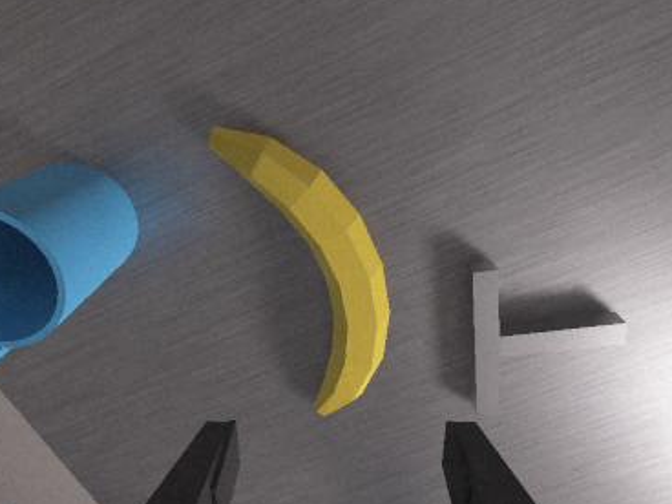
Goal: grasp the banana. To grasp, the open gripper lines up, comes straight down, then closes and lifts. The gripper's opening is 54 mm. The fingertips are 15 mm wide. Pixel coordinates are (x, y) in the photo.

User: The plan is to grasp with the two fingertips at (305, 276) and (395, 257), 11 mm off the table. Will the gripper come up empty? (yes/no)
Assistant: no
